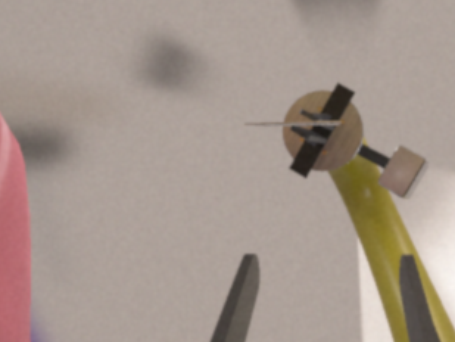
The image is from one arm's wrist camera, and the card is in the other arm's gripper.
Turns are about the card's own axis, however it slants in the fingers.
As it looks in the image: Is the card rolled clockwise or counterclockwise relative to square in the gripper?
counterclockwise
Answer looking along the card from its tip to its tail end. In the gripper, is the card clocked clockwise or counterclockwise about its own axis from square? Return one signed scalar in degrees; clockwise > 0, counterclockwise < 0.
-31
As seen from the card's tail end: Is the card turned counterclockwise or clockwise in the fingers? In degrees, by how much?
31° clockwise
